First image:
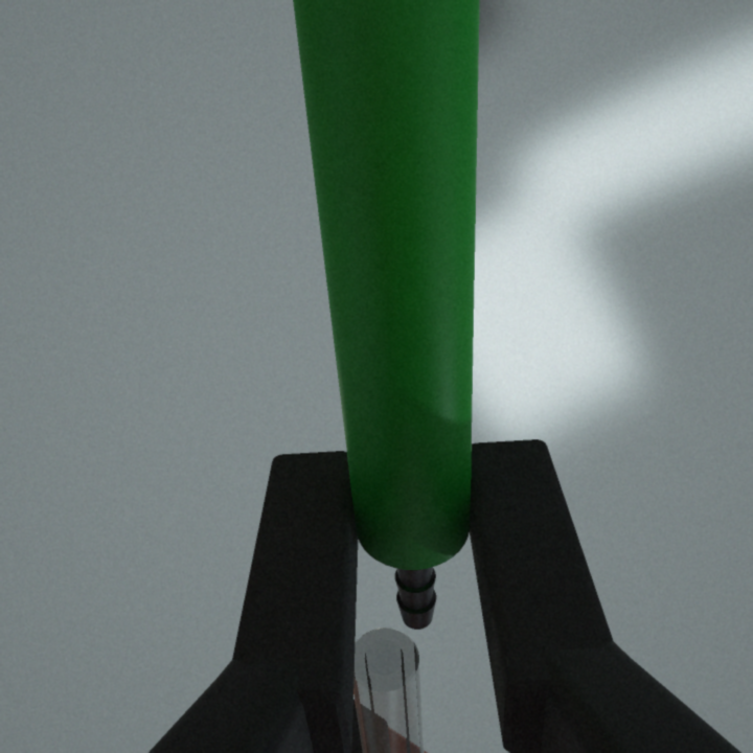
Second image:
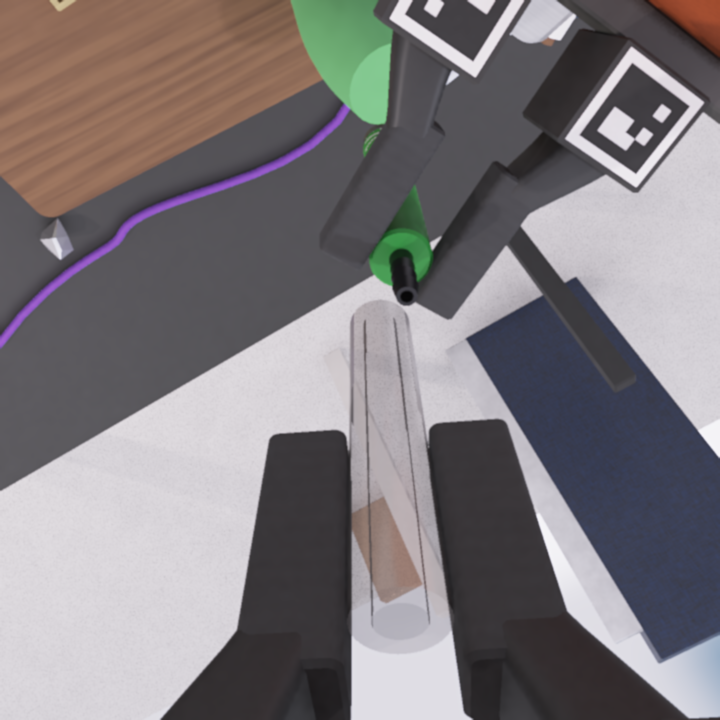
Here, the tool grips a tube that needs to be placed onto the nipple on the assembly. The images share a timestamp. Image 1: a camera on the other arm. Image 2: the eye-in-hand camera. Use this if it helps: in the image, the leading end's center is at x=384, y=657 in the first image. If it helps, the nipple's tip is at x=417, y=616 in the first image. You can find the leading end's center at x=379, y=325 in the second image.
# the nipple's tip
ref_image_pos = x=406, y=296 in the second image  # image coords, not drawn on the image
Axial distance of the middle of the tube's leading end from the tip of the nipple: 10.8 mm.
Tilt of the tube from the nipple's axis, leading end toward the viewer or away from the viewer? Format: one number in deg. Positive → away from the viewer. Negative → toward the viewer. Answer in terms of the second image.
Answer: 0.0
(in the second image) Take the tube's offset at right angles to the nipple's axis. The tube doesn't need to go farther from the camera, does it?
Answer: Yes, it does.
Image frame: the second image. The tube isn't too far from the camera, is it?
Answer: No, it isn't.
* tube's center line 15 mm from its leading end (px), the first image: x=390, y=719
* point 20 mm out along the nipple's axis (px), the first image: x=422, y=709
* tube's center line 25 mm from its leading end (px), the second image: x=387, y=429
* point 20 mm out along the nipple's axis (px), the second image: x=416, y=362
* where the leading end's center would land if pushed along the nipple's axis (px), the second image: x=377, y=293
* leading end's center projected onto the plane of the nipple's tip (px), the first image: x=378, y=603
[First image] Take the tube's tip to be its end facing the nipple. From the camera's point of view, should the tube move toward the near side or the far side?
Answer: Toward the near side.
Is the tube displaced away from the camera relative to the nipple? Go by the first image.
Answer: Yes
